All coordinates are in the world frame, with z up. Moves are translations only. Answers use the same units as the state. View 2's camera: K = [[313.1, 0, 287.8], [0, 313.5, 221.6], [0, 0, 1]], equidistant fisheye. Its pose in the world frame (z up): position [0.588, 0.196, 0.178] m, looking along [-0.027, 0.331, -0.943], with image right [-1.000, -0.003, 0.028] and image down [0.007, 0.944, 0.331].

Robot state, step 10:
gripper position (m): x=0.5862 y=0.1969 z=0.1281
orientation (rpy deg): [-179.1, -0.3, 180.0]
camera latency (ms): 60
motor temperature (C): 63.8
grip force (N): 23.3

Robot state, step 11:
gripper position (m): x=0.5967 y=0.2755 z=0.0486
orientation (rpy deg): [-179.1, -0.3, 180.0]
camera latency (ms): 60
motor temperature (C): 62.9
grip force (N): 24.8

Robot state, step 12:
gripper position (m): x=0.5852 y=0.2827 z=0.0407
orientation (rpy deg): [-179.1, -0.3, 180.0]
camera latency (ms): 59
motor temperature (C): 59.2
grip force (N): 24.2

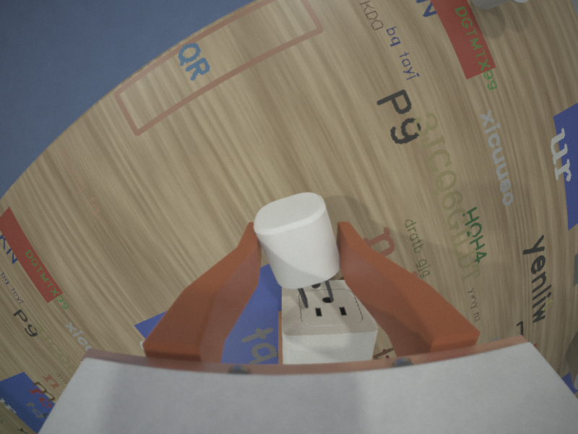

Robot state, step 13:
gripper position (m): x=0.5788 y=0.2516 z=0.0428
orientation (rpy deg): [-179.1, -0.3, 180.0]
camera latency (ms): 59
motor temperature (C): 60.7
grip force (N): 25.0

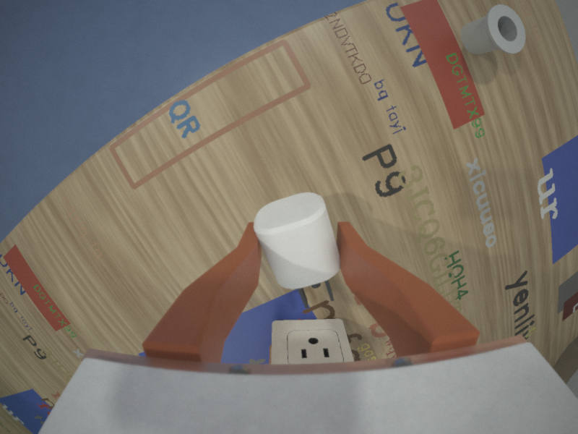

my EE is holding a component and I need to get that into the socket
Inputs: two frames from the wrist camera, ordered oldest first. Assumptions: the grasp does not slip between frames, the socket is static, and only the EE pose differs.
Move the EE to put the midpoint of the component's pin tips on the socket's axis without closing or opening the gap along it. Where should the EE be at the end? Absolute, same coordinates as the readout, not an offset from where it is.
x=0.5780 y=0.2516 z=0.0364
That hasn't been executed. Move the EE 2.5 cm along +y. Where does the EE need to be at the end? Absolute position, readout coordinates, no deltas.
x=0.5788 y=0.2766 z=0.0428
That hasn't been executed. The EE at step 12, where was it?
x=0.5852 y=0.2827 z=0.0407
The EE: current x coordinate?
0.5788 m
